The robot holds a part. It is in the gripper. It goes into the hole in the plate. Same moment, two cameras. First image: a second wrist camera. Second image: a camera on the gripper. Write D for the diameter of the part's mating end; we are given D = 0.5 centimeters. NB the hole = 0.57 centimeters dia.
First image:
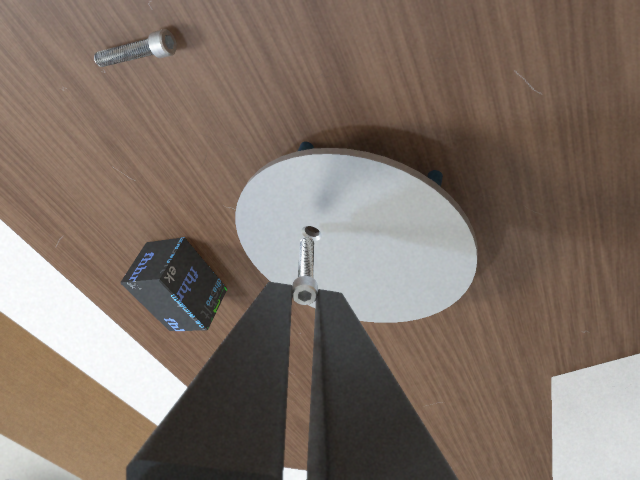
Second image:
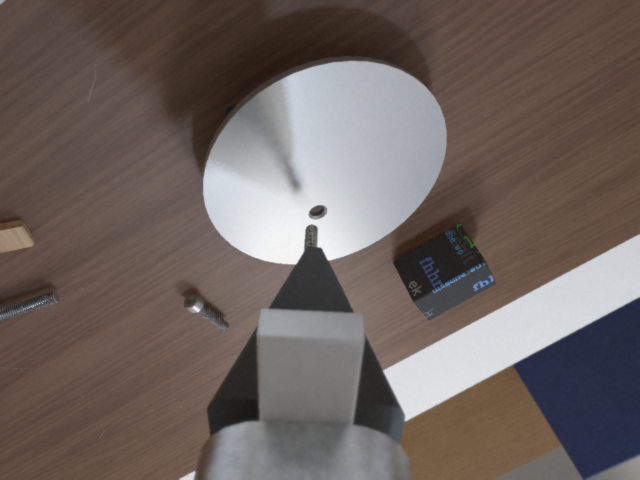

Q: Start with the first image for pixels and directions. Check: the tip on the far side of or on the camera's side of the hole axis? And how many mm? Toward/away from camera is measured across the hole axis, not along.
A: Camera's side, 5 mm
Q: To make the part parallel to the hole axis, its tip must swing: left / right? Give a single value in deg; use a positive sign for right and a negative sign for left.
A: +9.9
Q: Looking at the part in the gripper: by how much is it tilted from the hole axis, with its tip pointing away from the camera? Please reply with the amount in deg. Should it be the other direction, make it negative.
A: +19.7
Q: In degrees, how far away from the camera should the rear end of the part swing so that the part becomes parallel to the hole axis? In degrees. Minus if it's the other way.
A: +19.7
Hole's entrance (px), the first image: [311, 233]
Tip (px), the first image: [307, 242]
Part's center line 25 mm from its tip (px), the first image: [305, 287]
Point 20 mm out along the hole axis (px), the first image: [295, 276]
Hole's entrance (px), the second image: [318, 212]
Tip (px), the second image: [311, 229]
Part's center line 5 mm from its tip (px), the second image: [311, 237]
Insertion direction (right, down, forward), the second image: [-0.29, -0.70, 0.65]
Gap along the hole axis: 8 mm
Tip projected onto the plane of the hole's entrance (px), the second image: [305, 213]
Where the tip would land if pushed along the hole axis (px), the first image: [313, 225]
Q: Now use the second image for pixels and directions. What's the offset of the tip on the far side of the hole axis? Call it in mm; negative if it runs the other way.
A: -2
